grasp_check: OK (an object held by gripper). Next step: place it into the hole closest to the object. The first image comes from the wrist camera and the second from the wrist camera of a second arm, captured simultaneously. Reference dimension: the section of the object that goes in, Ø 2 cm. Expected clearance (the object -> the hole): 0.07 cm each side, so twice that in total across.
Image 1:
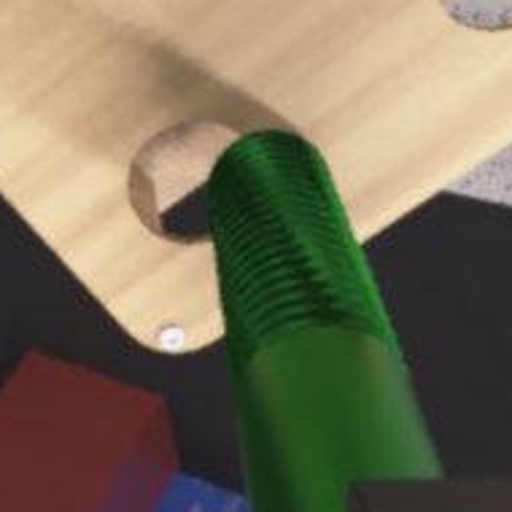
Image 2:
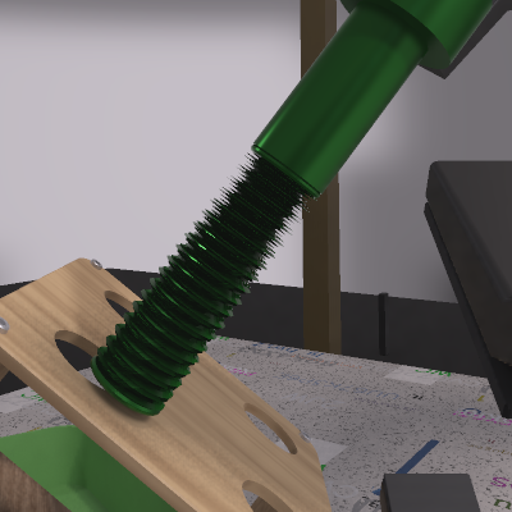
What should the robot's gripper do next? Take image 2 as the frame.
Tilt the object's tail end 2 degrees to the right, pivoting on its tip. Move the object 9.5 mm to the left and 6.3 mm further from the camera. Then push it straight in.
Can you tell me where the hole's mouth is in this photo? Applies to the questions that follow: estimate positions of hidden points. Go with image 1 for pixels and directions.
(193,184)
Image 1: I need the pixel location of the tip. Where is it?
(267,185)
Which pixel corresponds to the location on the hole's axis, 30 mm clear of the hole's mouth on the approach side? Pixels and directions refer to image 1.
(211,269)
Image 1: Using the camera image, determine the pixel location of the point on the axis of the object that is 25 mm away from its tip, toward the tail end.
(285,258)
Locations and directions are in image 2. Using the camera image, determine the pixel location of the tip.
(124,387)
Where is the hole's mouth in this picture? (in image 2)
(91,361)
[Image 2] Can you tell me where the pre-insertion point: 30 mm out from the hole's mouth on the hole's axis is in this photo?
(173,259)
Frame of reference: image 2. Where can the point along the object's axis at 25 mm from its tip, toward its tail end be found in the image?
(192,296)
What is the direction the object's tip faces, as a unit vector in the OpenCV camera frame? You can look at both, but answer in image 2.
[-0.60, 0.80, -0.06]
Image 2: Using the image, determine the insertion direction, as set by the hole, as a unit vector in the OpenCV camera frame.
[-0.63, 0.78, -0.05]
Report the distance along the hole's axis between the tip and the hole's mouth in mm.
2.4 mm
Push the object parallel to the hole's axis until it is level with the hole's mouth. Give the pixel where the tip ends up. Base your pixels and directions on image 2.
(117,395)
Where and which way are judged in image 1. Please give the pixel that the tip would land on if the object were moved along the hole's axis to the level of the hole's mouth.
(265,180)
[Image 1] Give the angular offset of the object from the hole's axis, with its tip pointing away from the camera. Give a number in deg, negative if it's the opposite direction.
0
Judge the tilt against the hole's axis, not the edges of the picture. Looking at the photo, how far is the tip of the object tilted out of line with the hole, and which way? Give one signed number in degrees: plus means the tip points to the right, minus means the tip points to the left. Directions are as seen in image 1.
2°
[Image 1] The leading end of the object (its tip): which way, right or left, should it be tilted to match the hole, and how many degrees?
Left, 2°
